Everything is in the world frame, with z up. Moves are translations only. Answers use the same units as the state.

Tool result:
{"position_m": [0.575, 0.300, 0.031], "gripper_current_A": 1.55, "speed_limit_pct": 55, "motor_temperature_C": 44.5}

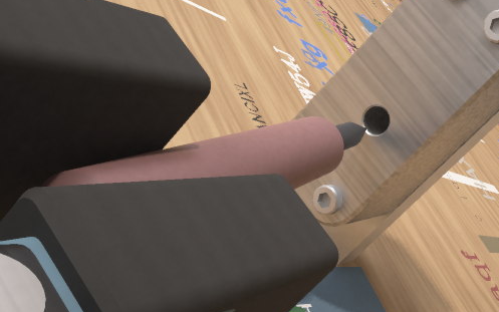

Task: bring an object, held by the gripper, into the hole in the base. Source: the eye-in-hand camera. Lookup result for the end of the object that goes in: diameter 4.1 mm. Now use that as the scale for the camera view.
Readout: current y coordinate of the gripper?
0.300
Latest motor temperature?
44.5 C
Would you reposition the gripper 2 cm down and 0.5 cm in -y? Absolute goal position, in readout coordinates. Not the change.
[0.575, 0.295, 0.011]
